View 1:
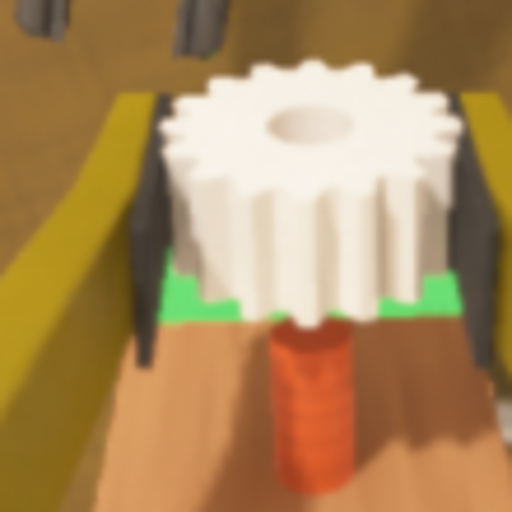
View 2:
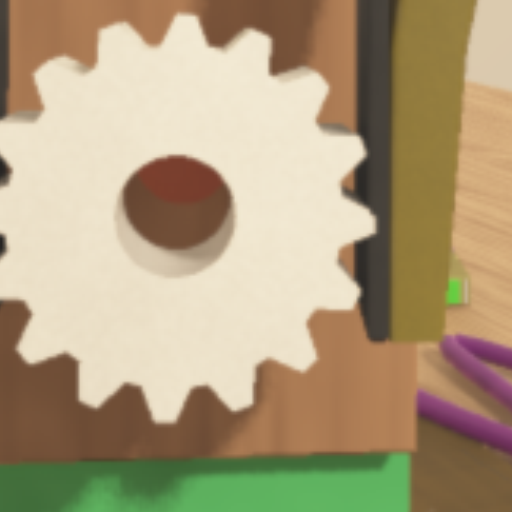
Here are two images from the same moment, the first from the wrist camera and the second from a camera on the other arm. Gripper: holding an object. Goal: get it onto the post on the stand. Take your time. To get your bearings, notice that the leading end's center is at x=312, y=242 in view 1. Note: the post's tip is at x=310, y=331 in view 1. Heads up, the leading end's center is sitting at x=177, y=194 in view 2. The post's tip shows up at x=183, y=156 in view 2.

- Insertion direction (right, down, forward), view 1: [0.03, 0.93, 0.36]
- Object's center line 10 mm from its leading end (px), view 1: x=310, y=168
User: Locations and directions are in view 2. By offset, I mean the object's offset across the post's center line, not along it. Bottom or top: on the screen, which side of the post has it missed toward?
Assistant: bottom
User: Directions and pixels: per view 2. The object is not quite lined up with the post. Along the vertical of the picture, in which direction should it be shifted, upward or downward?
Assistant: Upward
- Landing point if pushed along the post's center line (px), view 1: x=315, y=325
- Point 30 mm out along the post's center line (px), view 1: x=303, y=99
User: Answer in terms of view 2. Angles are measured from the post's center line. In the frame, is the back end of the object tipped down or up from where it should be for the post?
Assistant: up
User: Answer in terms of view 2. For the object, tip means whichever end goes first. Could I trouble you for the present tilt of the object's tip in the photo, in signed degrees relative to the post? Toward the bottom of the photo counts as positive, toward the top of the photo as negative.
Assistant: +5°
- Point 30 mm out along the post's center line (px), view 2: x=182, y=222
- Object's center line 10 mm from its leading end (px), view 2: x=176, y=207
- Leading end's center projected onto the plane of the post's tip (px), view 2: x=178, y=171
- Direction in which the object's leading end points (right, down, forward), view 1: [0.03, 0.90, 0.44]
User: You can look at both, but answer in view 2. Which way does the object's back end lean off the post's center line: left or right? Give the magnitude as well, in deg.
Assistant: 0°
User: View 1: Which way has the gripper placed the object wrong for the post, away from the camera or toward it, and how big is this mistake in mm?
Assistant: Away from the camera, 2 mm.
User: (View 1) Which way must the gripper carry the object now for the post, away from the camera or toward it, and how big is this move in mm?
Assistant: Toward the camera, 2 mm.
